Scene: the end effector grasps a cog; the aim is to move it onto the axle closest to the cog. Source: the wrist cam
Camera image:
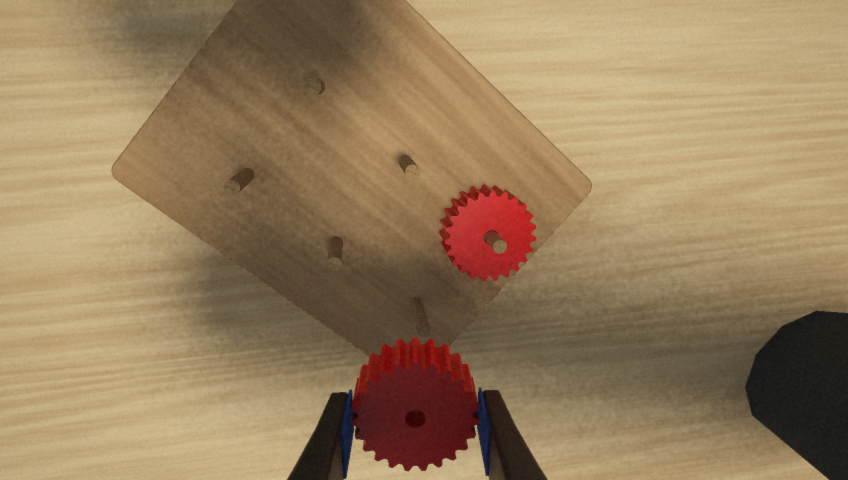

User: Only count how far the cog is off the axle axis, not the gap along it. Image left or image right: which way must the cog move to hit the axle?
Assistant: Image right
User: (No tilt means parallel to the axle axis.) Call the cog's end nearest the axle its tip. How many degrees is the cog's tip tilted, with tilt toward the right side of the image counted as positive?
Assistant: 7°
